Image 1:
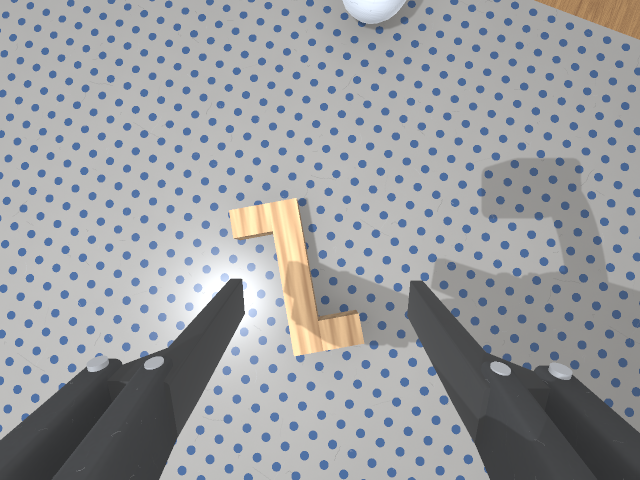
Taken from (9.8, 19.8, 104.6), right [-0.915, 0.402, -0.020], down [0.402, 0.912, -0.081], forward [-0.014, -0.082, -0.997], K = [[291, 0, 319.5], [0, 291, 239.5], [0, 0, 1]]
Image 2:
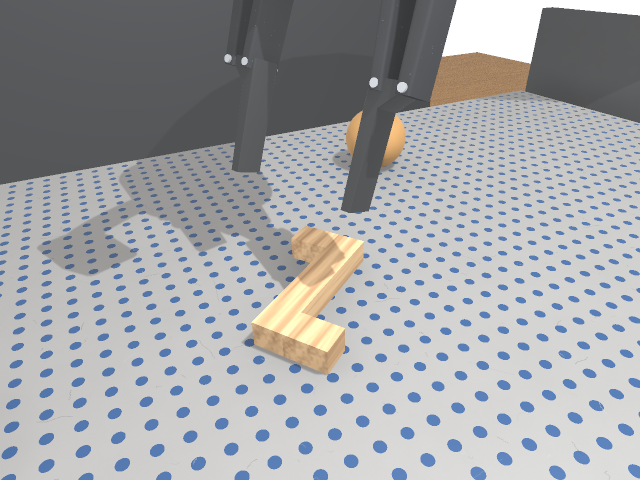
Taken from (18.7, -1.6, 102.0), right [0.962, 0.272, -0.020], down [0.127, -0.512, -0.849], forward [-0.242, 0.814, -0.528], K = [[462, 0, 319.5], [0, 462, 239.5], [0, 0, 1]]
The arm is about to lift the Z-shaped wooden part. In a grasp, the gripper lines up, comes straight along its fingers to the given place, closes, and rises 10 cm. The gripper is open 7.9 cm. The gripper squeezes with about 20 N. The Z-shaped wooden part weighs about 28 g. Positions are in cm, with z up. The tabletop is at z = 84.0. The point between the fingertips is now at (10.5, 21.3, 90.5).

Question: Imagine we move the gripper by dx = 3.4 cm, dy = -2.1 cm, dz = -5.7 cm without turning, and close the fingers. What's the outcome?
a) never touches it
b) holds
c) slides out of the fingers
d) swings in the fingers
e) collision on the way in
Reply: b

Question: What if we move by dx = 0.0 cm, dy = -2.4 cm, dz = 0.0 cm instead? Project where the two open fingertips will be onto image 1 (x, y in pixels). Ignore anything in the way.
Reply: (224, 251) and (387, 252)

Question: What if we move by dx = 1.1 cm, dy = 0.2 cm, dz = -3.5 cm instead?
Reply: (244, 300) and (376, 302)
